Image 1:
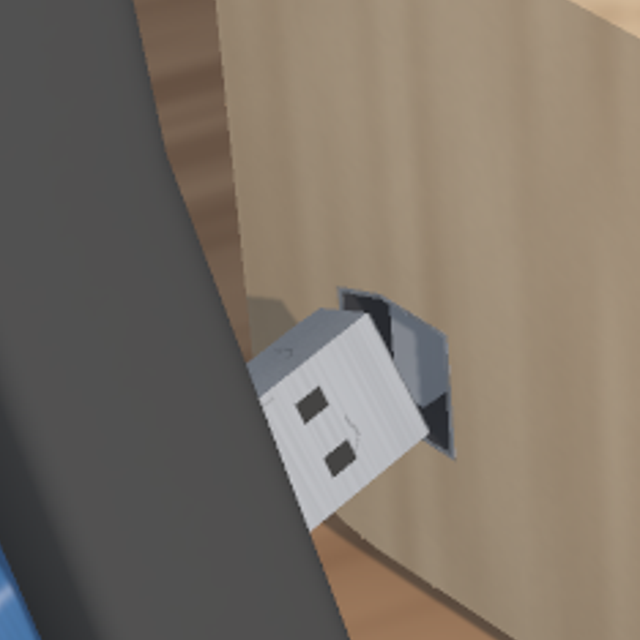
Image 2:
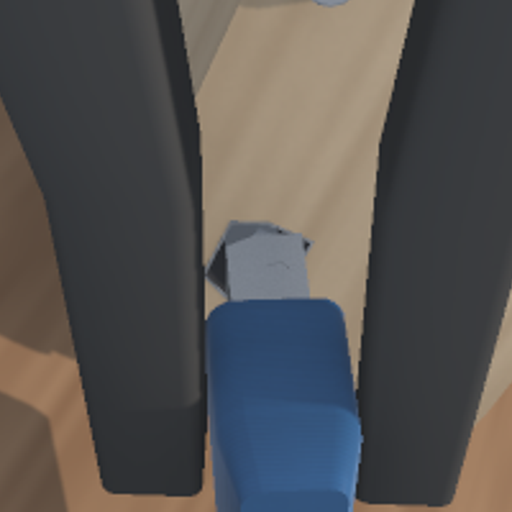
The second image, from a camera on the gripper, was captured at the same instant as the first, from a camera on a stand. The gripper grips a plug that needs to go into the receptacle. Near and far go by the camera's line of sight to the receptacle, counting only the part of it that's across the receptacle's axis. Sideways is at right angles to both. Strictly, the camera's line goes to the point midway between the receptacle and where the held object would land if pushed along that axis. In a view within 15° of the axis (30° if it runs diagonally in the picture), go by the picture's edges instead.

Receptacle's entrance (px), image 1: (396, 364)
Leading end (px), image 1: (362, 366)
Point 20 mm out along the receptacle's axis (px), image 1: (117, 557)
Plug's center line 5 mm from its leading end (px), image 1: (296, 418)
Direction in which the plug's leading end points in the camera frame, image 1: [0.60, -0.51, 0.62]
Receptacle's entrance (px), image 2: (254, 264)
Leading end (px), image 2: (262, 267)
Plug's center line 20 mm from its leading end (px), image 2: (280, 422)
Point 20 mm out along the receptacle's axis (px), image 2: (275, 402)
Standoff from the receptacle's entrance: 2.4 mm
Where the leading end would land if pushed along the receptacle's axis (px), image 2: (260, 252)
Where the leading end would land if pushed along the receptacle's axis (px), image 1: (393, 344)

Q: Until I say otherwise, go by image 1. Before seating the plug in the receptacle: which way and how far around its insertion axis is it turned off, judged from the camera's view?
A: counterclockwise 27°

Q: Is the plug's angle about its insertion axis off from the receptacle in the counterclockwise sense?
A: Yes.

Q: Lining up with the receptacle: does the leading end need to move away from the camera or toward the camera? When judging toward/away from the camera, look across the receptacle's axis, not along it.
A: Away

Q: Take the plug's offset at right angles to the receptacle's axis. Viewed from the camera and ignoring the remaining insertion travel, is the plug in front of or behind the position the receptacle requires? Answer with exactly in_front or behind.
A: in_front

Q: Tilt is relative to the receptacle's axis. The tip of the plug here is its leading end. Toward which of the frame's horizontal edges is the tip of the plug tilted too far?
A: Toward the top edge

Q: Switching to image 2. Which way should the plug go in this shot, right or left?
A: It should go left.

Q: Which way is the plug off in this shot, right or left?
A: It's off to the right.
